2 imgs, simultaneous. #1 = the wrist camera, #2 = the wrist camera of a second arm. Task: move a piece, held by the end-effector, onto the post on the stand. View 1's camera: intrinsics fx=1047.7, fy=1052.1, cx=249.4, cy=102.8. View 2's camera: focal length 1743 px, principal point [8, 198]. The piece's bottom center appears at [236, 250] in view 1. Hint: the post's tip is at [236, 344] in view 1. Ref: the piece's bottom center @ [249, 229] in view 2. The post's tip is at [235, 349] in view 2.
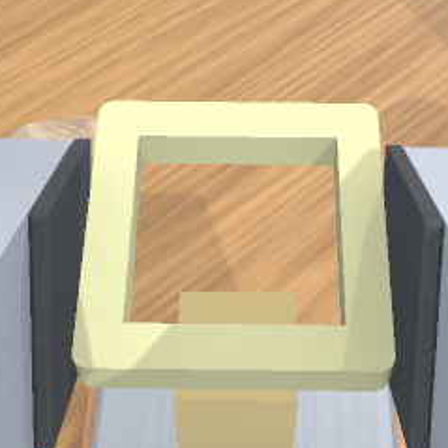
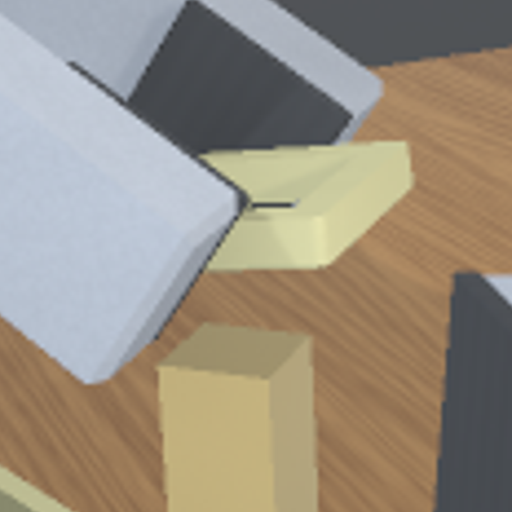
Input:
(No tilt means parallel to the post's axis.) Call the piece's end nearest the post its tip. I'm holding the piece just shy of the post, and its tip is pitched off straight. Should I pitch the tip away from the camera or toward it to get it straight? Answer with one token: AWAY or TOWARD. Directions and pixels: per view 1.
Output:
TOWARD
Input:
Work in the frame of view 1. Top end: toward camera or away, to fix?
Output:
away
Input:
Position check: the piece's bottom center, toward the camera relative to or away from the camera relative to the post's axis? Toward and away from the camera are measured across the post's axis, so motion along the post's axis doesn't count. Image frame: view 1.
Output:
away
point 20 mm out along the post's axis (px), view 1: [238, 225]
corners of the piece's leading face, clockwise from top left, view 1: [105, 128], [371, 131], [389, 392], [77, 389]
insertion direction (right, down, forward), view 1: [-0.02, 0.67, 0.74]
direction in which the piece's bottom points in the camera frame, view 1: [0.00, 0.58, 0.82]
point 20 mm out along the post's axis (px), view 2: [224, 163]
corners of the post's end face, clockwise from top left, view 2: [157, 365], [204, 322], [310, 334], [268, 379]
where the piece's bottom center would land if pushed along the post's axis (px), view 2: [255, 351]
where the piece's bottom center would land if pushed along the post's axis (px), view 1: [235, 324]
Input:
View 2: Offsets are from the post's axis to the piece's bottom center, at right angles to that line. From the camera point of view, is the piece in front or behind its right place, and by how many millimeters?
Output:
In front, 0.7 mm
